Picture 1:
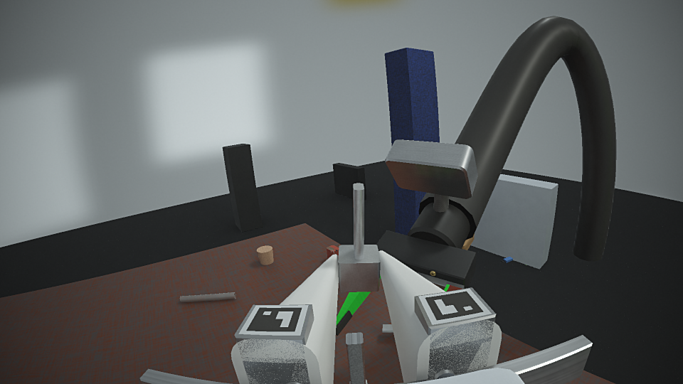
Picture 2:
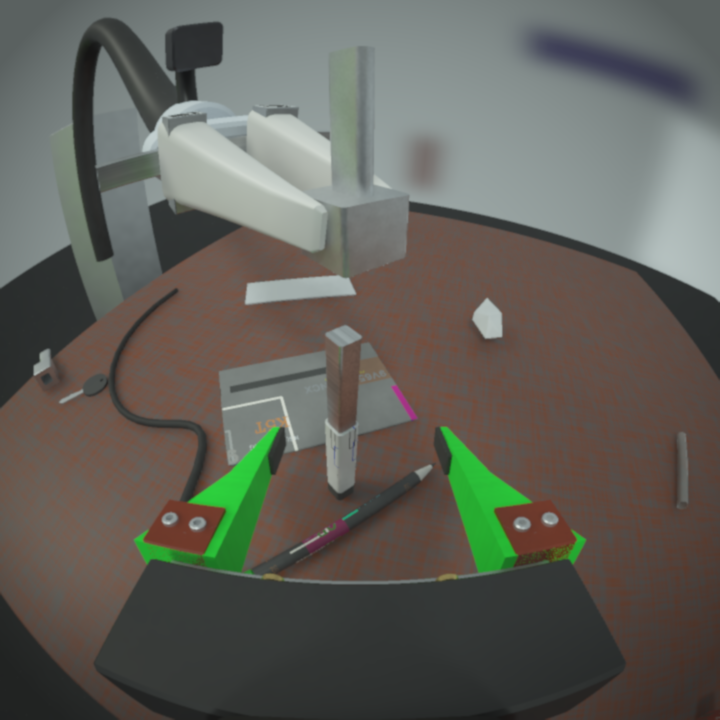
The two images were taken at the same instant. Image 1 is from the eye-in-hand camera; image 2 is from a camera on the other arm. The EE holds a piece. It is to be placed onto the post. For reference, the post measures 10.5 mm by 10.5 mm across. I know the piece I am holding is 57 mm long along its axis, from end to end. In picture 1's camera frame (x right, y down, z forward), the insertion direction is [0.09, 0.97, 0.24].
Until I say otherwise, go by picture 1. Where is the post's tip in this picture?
(354, 338)
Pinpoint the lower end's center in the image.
(358, 281)
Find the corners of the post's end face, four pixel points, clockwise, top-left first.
(345, 333), (362, 332), (363, 343), (345, 344)
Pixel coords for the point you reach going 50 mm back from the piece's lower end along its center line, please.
(358, 199)
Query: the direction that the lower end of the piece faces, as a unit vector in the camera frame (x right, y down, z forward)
[0.02, 0.97, 0.24]
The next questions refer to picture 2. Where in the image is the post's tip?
(343, 335)
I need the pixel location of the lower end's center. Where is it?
(352, 254)
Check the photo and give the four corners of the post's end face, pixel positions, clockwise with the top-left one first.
(323, 333), (345, 324), (363, 337), (340, 347)
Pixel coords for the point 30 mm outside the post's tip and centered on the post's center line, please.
(345, 260)
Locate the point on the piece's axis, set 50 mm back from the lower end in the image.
(350, 76)
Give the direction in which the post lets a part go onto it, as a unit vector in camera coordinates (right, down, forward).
[-0.05, 0.77, 0.64]
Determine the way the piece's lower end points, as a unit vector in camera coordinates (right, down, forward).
[0.00, 0.75, 0.67]
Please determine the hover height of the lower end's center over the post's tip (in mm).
36.5 mm
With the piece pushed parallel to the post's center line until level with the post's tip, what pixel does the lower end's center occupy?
(348, 353)
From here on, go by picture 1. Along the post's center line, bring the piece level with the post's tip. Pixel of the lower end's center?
(361, 327)
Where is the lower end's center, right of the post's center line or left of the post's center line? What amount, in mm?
Right, 5.1 mm
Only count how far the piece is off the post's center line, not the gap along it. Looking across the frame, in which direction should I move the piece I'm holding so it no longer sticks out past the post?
To the left.
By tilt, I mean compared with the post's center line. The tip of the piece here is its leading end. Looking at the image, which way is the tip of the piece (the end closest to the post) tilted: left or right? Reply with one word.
left
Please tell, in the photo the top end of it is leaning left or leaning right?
right
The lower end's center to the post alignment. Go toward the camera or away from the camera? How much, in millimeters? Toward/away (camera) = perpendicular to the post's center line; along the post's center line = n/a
Toward, 9.6 mm
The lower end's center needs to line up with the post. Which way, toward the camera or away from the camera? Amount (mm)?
Toward, 9.6 mm
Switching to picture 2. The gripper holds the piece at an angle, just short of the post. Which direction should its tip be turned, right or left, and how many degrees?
Left, 3 degrees
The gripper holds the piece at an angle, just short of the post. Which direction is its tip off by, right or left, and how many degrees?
Right, 3 degrees
